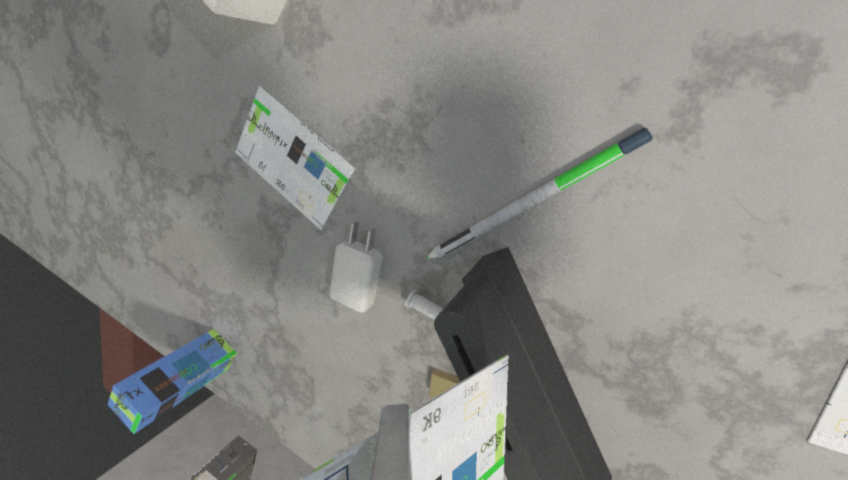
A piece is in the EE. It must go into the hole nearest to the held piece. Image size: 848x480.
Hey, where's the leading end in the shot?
[504, 421]
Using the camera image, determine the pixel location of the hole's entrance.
[482, 395]
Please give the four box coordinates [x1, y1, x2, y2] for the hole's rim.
[451, 335, 512, 451]
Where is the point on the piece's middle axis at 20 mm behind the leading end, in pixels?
[473, 446]
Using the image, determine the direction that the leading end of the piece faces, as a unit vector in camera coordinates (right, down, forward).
[0.68, -0.13, 0.72]
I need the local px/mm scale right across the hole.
2.5
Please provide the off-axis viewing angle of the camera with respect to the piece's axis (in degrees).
44°
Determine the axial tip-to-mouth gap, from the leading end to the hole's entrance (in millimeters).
12 mm
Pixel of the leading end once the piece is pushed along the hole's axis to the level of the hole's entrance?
[512, 401]
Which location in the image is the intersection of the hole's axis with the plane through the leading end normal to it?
[472, 414]
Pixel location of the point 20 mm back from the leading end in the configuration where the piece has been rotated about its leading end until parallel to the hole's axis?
[489, 460]
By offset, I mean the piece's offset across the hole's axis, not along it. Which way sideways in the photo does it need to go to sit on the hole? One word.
left
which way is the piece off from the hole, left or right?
right
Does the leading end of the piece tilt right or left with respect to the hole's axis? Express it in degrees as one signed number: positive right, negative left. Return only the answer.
20
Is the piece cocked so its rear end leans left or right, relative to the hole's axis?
Left
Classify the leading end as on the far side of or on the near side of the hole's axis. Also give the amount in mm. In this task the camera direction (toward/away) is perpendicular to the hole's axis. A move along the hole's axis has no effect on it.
Near side, 5 mm
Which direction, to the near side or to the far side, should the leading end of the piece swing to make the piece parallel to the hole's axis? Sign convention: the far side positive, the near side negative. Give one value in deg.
-2
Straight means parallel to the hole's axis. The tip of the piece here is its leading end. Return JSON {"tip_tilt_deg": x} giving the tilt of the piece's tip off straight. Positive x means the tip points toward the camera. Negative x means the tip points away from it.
{"tip_tilt_deg": -2}
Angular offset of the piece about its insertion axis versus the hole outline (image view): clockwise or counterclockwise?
clockwise
